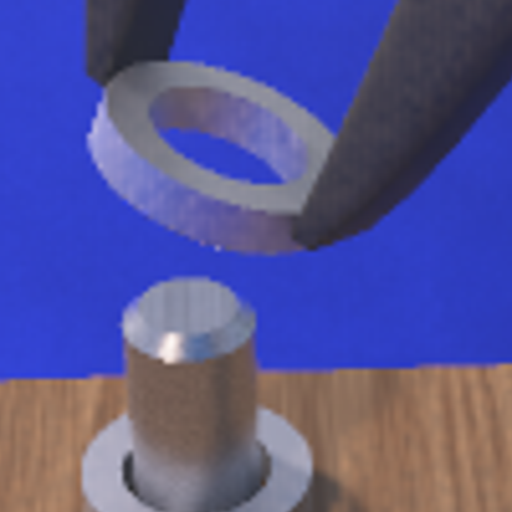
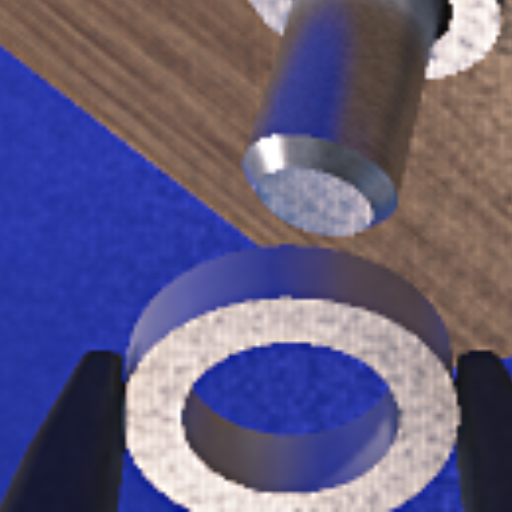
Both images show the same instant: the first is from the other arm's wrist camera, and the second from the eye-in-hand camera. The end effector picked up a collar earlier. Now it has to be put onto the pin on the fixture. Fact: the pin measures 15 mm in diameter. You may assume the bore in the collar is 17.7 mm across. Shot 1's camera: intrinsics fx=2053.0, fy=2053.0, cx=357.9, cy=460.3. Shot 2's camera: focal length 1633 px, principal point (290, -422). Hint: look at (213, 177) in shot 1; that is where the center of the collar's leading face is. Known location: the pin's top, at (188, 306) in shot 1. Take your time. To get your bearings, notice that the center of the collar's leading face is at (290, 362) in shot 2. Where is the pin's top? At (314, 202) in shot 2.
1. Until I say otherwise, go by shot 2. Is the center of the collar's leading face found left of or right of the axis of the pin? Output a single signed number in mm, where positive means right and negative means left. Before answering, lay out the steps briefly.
Leading end at (290, 362), pin at (314, 202)
Gap along the axis ≈ 16.1 mm
Pushed straight on, it lands at (334, 190)
Its miss has a component of 16.8 px right
Scale that way ≈ 10.96 px/mm
Offset = 16.8 / 10.96 = 1.5 mm
Answer: 1.5
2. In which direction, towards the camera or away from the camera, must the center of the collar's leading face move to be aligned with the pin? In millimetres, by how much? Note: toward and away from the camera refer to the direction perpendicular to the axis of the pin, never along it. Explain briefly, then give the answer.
Shot 2: leading end at (290, 362), pin at (314, 202)
Shot 1: leading end at (213, 177), pin at (188, 306)
Let g be the gap along the axis, d the offset away from shot 2's camera, and s the offset to the right in shot 2
s ≈ 1.5 mm
In shot 2 it looks 12.6 mm out along the axis: 0.88 g + 0.48 d = 12.6
In shot 1 it looks 3.4 mm across the axis (right is positive): -0.8 d + 0.59 s = 3.4
Solving: g = 16.0 mm, d = -3.1 mm
Answer: 3.1 mm away
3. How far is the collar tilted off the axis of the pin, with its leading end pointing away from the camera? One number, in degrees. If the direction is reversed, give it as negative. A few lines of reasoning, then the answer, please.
If it were straight, the collar would be seen about 66° from end-on
It's seen about 50° from end-on
Its rear end leans 66 - 50 = 16° towards the camera, so its leading end points away from the camera
Answer: 16
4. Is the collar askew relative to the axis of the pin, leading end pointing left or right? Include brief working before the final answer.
Leading end at (290, 362)
10 mm back along its center line: (290, 470)
If it were straight, that would be at (258, 484)
The difference has a component of 26.8 px right
At about 12.82 px/mm, that's 26.8 / 12.82 = 2.1 mm
Its rear end leans asin(2.1 / 10) = 12° that way, so its leading end points left
Answer: left
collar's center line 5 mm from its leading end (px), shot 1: (228, 138)
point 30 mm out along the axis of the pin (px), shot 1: (174, 65)
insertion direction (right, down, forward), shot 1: [-0.01, 0.77, 0.64]
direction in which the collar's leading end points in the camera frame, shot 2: [0.00, -0.41, 0.91]
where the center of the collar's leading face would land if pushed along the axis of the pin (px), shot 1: (218, 301)
